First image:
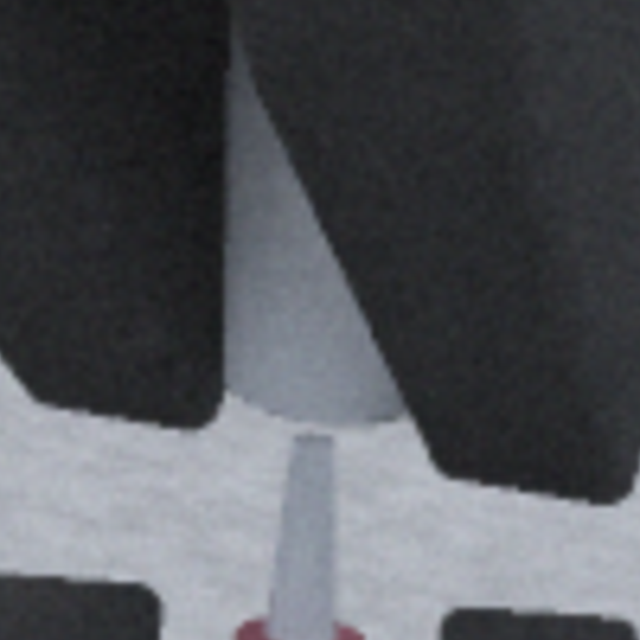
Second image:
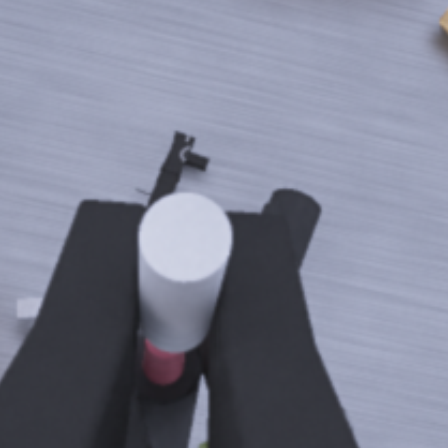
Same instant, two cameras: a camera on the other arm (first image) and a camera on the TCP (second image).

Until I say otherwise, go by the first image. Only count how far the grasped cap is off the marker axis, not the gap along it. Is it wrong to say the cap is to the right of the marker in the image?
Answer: No
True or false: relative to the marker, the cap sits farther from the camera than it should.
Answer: False
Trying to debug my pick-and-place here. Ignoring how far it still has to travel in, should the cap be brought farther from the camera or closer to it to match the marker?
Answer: Farther
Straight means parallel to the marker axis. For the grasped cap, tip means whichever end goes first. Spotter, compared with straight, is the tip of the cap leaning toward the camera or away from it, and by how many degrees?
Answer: Away from the camera, 6°
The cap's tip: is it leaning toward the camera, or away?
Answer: away
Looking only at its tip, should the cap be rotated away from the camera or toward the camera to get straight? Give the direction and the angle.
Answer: Toward the camera, 6°
